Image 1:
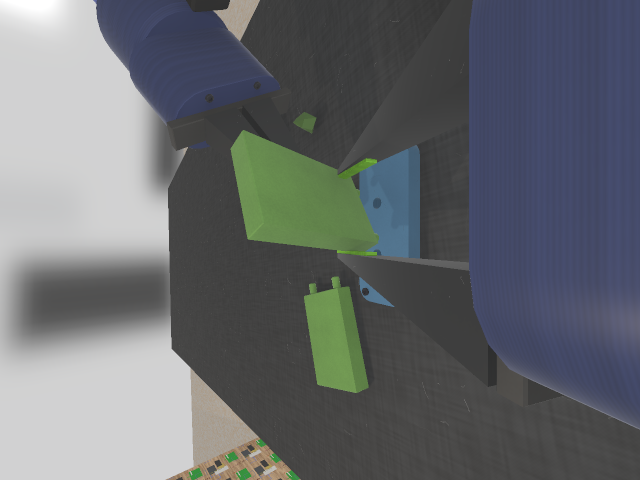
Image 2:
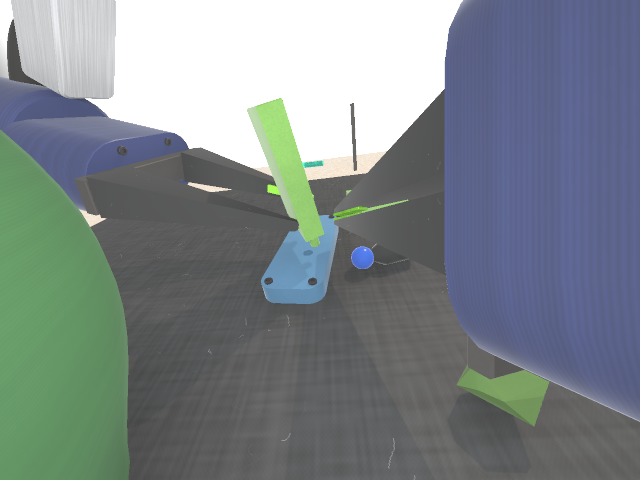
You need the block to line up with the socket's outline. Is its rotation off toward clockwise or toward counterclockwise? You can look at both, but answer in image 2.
It's off toward counterclockwise.
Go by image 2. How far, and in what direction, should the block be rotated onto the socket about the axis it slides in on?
29.6 degrees clockwise
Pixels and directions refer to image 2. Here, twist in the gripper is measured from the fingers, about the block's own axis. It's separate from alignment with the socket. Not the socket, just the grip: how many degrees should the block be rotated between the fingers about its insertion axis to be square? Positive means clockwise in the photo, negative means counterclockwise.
29.2°
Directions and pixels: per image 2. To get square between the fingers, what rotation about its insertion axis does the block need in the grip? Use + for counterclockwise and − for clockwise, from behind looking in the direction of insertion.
-29.2°
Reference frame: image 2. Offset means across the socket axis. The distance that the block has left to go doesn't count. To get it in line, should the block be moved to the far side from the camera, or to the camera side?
To the far side from the camera, 7.1 mm.
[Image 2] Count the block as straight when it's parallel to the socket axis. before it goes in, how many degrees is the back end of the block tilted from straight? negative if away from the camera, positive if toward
+3.7°
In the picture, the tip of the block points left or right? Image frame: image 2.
right
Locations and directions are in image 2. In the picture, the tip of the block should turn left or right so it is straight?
left
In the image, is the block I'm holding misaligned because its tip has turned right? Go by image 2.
Yes
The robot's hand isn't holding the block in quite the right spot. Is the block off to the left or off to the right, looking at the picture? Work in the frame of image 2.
It's off to the left.
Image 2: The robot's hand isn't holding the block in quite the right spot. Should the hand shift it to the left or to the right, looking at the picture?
It should shift it to the right.
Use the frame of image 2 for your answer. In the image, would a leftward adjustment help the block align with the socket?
No
